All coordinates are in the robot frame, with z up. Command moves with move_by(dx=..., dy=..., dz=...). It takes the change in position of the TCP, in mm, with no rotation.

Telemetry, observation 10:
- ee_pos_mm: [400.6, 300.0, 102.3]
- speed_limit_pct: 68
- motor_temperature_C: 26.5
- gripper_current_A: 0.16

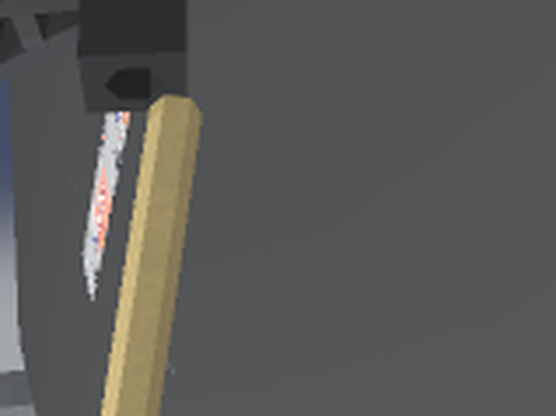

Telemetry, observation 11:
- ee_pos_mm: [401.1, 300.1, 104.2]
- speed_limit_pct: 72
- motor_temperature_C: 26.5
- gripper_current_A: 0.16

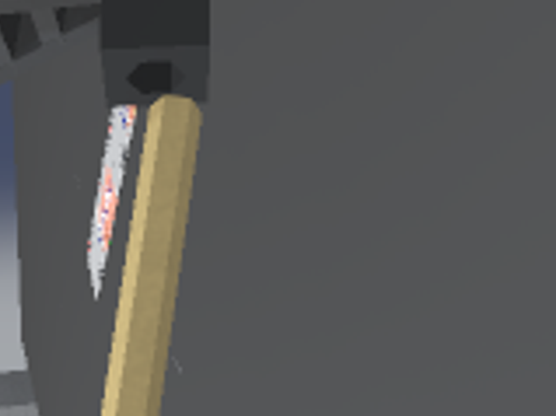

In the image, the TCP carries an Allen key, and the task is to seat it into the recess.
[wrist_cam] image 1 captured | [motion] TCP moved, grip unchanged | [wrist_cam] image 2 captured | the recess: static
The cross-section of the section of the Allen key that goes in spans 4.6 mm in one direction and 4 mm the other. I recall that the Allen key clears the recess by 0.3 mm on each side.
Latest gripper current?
0.16 A
